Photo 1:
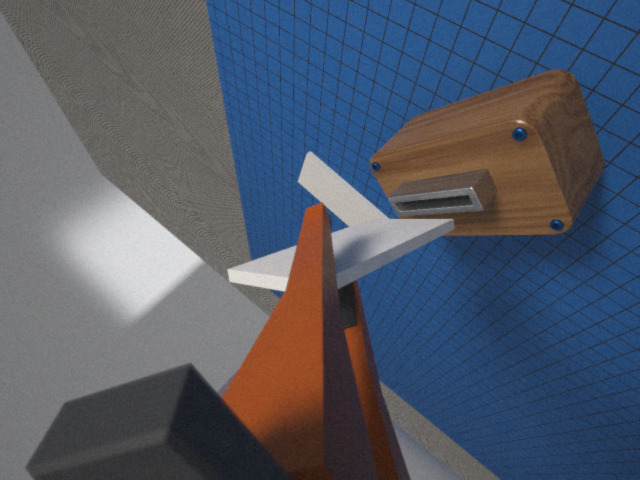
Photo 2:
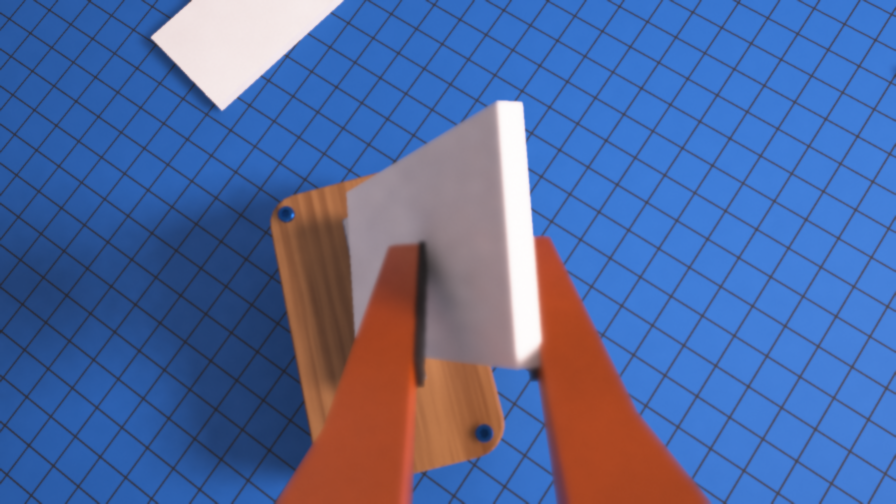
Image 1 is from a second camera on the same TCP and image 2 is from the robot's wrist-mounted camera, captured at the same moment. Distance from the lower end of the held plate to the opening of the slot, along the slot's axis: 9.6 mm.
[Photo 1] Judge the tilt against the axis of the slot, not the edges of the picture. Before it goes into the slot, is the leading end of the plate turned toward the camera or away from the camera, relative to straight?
away
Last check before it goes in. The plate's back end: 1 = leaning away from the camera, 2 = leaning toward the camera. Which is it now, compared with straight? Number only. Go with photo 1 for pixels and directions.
2
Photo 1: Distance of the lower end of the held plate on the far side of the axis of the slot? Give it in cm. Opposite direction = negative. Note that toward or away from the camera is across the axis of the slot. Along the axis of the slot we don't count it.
0.59
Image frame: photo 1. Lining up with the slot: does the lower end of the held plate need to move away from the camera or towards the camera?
Towards
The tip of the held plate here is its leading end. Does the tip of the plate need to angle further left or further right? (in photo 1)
Further left
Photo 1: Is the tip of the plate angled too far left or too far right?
Too far right
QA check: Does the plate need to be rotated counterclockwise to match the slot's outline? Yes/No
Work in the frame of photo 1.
Yes
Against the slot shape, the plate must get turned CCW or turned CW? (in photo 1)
CCW
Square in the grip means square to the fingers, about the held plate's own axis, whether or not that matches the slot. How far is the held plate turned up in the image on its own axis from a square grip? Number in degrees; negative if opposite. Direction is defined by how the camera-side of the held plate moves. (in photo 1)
1
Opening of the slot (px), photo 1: [430, 204]
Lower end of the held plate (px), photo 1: [410, 223]
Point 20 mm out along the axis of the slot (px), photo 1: [404, 234]
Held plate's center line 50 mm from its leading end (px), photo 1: [336, 254]
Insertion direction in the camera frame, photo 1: [0.63, -0.64, 0.43]
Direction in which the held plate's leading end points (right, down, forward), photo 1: [0.66, -0.23, 0.72]
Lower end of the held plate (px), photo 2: [359, 270]
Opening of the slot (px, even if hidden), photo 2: [380, 295]
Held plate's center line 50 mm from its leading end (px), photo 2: [438, 251]
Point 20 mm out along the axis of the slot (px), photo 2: [364, 281]
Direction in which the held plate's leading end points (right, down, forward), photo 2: [-0.40, 0.09, 0.91]
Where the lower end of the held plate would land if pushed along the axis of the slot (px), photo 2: [366, 277]
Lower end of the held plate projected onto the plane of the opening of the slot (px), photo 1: [422, 209]
